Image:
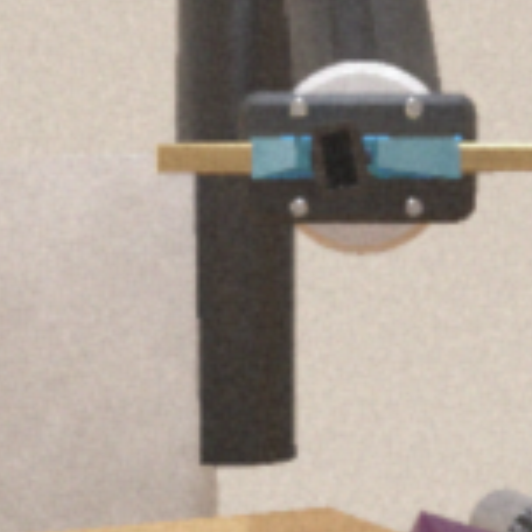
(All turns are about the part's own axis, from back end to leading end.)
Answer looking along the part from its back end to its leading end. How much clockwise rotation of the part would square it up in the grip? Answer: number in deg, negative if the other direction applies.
-9.1
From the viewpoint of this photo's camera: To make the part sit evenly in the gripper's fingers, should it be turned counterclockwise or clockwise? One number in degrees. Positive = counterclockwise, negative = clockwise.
-9.1
